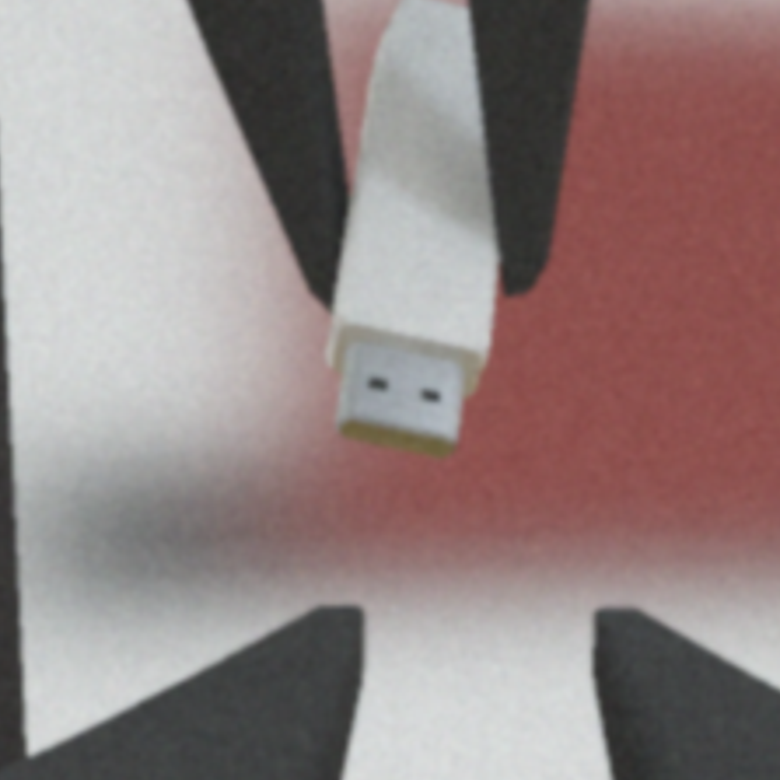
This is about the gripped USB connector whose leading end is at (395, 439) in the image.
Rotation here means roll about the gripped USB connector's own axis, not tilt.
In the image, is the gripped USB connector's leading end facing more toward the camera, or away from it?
Toward

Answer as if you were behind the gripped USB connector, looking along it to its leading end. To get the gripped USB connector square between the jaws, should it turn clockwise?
Yes
